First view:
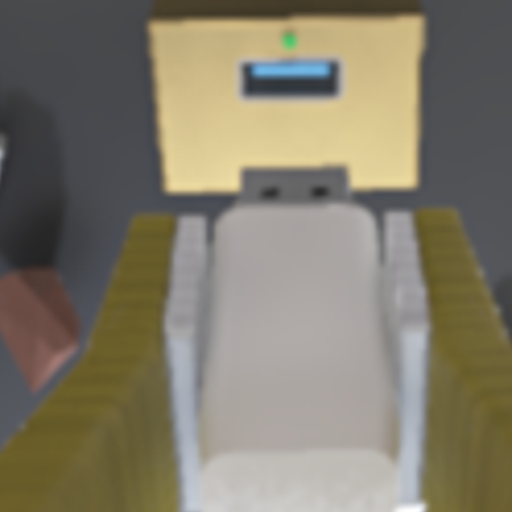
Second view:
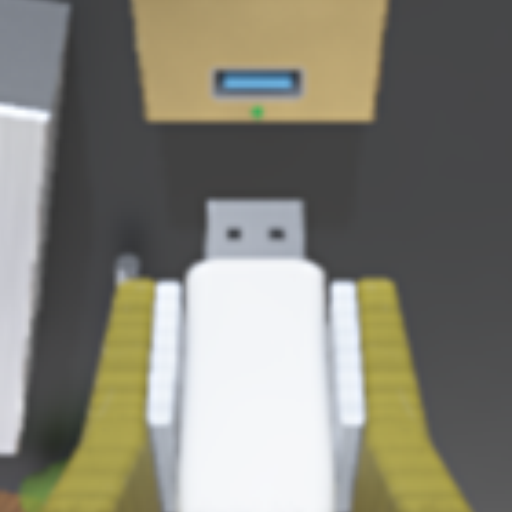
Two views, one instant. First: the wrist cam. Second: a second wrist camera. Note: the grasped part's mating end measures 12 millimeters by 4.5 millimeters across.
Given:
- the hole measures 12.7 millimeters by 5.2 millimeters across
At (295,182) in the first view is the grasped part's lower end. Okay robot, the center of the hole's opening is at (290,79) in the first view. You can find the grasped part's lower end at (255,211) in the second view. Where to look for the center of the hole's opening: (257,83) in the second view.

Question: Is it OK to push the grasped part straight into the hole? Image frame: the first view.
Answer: Yes. It's lined up and straight, so slide it straight in.
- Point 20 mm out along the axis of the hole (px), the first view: (291,158)
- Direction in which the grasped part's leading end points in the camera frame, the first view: [-0.01, -0.55, 0.83]
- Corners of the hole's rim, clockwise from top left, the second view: (213,69), (301,69), (300,97), (214,97)
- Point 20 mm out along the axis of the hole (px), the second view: (257,184)
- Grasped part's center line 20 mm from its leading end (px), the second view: (255,338)
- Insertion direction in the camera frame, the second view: [0.00, -0.77, 0.64]
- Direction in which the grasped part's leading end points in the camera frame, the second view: [0.00, -0.77, 0.64]
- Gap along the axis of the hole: 25.0 mm
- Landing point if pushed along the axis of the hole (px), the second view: (255,83)
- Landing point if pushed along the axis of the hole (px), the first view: (293,80)
